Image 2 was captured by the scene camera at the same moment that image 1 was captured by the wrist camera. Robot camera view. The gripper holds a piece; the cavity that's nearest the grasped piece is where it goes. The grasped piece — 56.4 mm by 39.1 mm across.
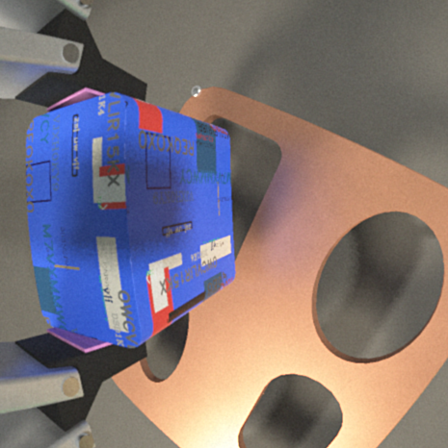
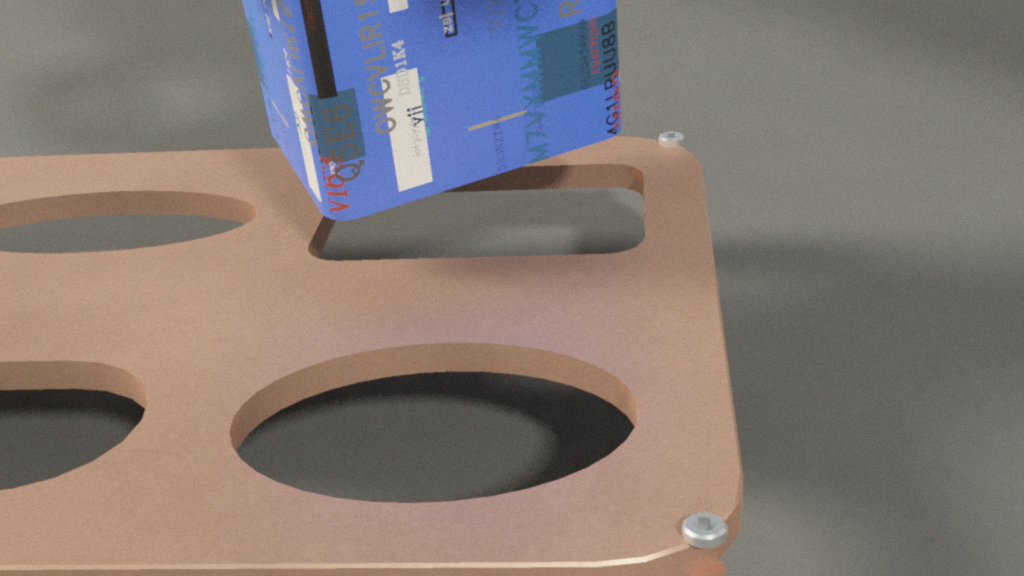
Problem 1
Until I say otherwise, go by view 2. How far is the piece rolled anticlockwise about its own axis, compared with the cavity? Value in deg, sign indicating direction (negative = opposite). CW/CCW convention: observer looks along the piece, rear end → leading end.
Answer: 28
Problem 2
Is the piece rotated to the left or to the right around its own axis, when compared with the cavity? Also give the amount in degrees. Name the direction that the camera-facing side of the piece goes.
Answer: 28° right
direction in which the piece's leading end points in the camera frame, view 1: [0.18, -0.10, 0.98]
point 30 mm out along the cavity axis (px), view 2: (470, 53)
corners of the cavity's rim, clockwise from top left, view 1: (207, 110), (287, 146), (224, 285), (157, 234)
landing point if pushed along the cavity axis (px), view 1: (211, 209)
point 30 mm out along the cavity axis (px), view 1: (161, 189)
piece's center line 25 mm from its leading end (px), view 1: (142, 213)
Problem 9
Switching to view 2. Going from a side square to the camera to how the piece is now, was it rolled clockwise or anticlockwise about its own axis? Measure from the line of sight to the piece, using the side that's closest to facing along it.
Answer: anticlockwise
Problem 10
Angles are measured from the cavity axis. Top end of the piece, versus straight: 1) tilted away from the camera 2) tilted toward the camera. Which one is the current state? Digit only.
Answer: 2
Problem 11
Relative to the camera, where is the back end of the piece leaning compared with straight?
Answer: Toward the camera
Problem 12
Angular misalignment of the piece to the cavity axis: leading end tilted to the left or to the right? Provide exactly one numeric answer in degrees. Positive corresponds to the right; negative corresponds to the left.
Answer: 2
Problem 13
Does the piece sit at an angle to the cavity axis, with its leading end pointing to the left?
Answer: no
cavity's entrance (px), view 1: (213, 195)
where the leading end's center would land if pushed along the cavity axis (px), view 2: (451, 213)
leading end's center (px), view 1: (184, 208)
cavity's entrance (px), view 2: (482, 209)
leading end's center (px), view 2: (443, 127)
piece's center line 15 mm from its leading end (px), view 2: (433, 54)
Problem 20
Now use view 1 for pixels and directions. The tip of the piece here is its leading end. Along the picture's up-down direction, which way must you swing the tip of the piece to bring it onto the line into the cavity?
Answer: Downward
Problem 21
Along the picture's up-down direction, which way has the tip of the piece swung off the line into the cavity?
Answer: Upward
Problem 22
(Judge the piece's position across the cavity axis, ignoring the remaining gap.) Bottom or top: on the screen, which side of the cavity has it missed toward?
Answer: bottom
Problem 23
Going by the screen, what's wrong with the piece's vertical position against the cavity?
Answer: It's low
